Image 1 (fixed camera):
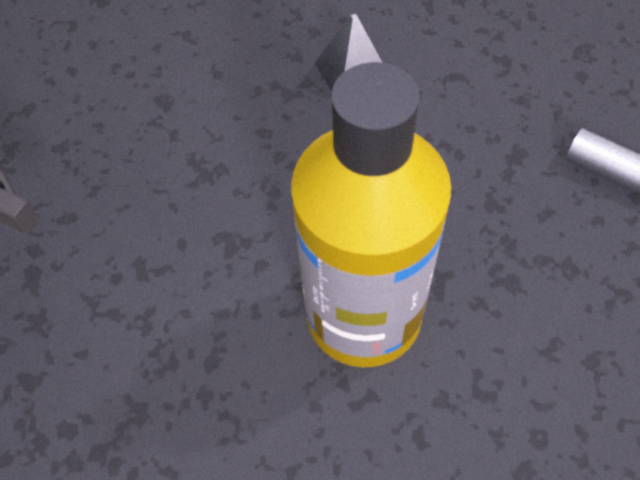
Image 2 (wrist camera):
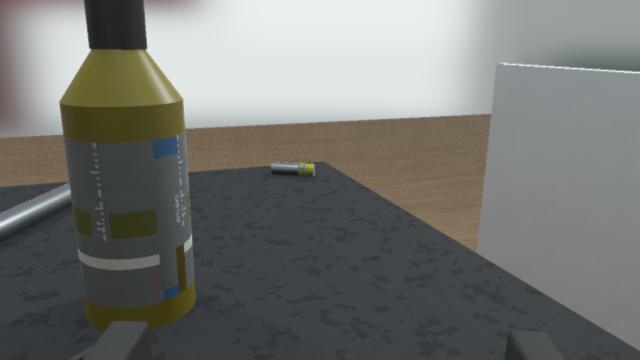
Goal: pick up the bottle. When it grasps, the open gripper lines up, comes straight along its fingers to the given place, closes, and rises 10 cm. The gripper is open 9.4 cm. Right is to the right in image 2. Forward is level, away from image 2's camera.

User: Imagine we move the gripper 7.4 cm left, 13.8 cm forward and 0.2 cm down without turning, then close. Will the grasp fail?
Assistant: Yes.

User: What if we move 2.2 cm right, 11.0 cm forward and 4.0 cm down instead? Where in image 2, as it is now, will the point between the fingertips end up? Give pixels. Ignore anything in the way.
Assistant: (366, 291)

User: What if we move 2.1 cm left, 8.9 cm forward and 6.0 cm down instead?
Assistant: (277, 349)

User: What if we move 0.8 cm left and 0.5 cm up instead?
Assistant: (296, 338)

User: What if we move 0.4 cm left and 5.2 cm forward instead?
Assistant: (314, 267)

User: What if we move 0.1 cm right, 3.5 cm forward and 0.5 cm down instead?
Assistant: (326, 303)

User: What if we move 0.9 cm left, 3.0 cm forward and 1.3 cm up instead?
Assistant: (298, 260)
